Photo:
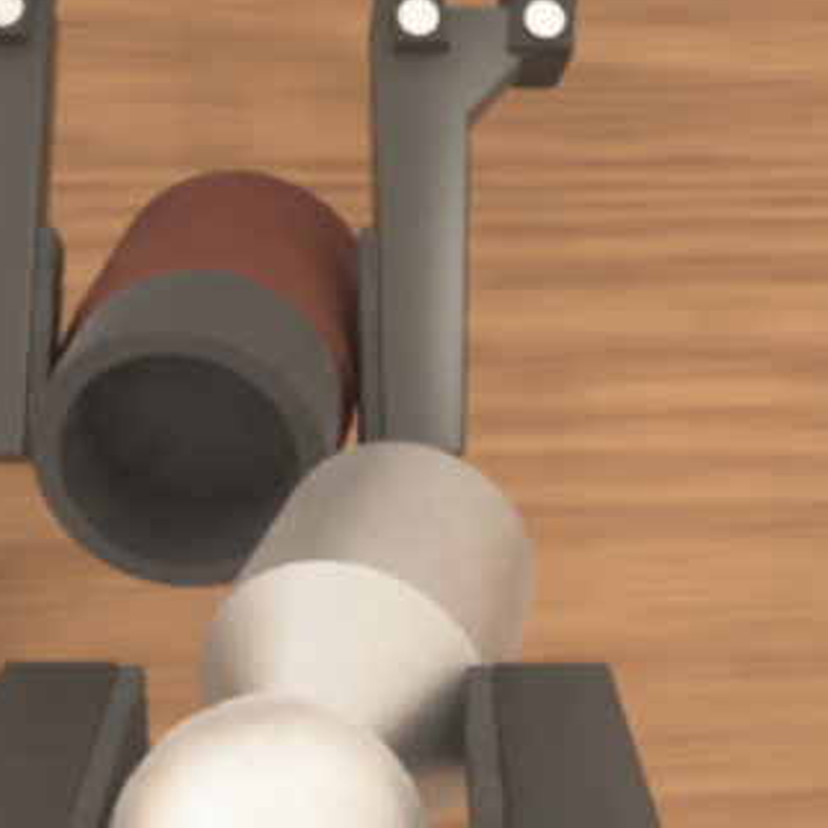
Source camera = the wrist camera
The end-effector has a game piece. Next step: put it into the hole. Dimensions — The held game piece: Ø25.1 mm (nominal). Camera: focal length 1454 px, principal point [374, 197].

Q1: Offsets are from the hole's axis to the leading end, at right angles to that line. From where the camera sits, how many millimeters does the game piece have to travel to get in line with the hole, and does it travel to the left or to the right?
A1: 24 mm, to the left
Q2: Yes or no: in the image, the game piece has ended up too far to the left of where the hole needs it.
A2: No
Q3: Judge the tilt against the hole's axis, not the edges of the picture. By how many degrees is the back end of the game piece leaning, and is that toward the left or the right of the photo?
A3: 10.5°, toward the left.
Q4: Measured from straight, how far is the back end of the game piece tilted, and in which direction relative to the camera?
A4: 3.4°, toward the camera
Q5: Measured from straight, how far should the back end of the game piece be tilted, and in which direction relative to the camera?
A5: 3.4°, away from the camera
